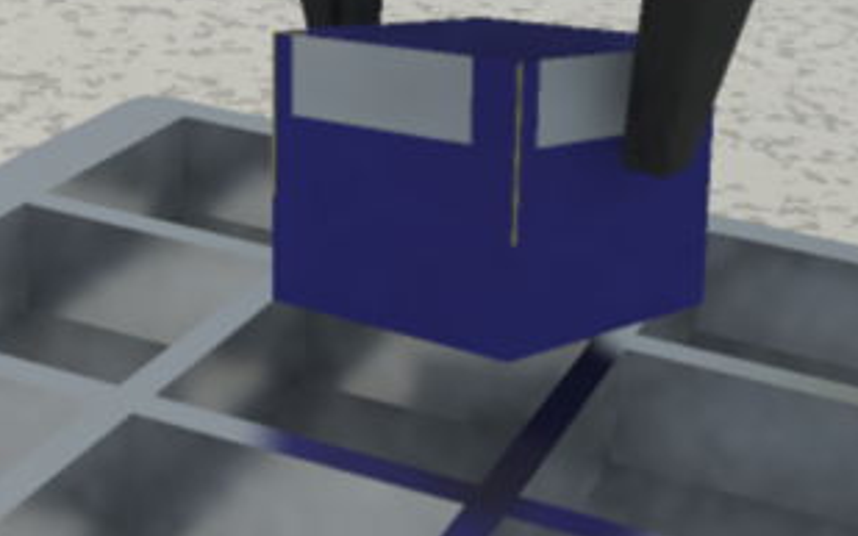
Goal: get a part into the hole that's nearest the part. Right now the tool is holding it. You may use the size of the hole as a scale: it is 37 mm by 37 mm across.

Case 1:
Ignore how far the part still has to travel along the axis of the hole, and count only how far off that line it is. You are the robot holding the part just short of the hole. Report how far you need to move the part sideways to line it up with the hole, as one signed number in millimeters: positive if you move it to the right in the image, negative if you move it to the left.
-11 mm
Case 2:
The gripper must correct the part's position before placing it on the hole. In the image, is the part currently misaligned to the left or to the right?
To the right
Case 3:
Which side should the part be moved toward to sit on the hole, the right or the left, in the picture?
left
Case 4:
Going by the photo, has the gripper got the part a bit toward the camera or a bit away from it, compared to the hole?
A bit away from the camera, 9 mm.
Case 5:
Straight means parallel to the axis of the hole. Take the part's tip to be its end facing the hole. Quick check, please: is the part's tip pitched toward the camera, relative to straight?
Yes
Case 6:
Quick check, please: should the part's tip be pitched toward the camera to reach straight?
No
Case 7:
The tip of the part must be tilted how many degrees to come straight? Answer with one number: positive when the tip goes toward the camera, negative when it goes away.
-11°
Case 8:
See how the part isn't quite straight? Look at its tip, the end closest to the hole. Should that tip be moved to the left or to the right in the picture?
Left
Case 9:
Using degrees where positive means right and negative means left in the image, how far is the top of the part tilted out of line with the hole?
-3°
